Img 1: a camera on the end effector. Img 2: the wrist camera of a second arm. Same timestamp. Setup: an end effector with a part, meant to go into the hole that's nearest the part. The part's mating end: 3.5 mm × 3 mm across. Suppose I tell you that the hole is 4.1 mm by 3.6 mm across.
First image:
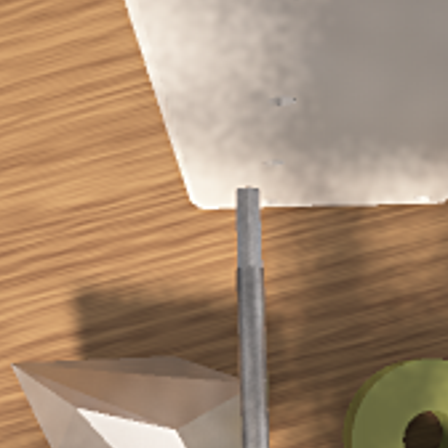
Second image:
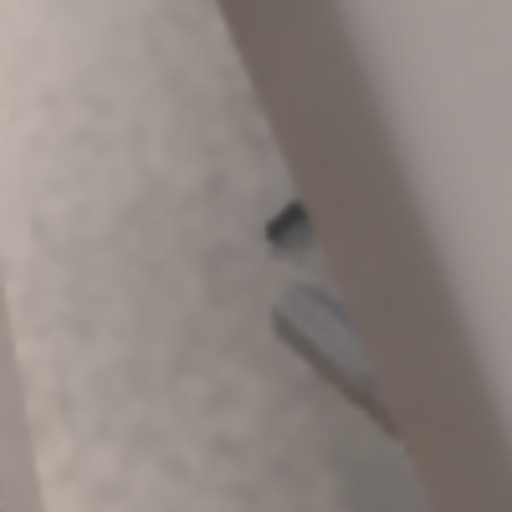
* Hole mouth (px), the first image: (282, 101)
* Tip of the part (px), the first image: (247, 189)
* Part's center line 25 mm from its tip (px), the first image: (253, 390)
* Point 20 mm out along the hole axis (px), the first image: (288, 252)
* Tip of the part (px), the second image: (297, 310)
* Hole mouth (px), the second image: (297, 233)
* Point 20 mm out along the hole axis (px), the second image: (445, 357)
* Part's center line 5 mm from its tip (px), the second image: (334, 343)
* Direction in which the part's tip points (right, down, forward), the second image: [-0.57, -0.29, 0.77]
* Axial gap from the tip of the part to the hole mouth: 12 mm
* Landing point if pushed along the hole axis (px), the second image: (213, 236)
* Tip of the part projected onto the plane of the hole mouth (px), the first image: (244, 98)
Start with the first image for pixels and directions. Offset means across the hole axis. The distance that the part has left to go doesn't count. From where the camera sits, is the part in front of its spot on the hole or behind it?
in front
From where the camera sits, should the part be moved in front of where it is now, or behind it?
behind
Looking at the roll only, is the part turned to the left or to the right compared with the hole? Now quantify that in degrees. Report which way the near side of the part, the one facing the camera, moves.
0.0 degrees
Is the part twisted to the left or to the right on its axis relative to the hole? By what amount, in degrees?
0.0 degrees
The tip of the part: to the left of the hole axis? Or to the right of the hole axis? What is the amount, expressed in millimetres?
Left, 5 mm
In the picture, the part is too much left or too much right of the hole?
Too much left
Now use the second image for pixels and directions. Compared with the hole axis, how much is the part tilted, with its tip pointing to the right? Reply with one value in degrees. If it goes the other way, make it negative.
0.0
